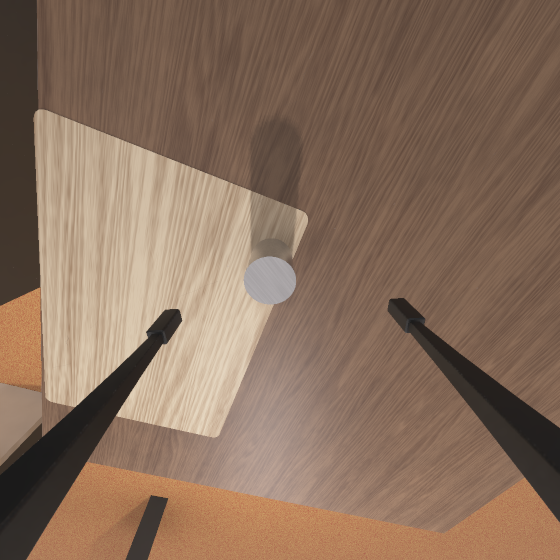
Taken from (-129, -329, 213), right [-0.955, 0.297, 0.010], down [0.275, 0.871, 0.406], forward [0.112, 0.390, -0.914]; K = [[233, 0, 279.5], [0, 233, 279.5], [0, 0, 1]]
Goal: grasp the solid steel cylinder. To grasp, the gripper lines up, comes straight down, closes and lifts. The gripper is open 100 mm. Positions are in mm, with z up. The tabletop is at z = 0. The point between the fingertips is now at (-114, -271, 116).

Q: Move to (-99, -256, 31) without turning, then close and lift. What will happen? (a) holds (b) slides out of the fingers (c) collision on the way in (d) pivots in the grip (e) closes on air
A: a
